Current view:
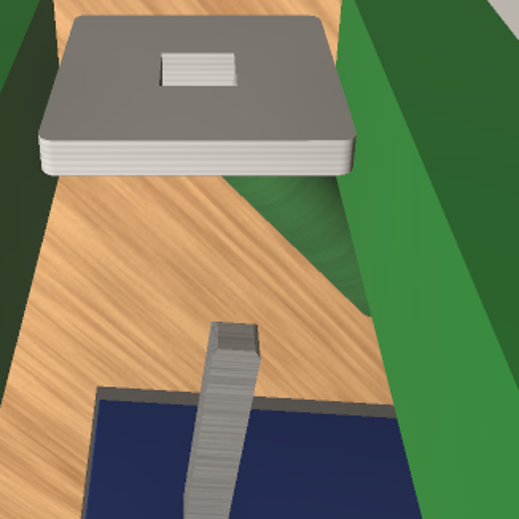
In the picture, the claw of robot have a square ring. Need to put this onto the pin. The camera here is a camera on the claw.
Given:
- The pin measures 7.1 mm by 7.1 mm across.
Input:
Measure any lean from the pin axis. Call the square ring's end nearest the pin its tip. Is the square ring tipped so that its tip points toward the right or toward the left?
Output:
Its tip points toward the right.

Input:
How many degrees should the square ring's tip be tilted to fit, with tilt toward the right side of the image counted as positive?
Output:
-6.3°

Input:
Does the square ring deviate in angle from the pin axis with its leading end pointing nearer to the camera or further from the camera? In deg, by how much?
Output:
nearer, 1.4°

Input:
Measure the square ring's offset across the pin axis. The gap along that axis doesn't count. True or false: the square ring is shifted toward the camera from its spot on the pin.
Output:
True

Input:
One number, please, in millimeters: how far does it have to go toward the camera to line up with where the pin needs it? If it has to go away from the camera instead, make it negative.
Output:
-13.6 mm

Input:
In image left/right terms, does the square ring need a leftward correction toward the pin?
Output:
No
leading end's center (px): (198, 102)
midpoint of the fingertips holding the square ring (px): (198, 59)
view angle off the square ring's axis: 61.5°
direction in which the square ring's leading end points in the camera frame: [-0.01, 0.87, 0.49]
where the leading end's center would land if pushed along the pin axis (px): (161, 398)
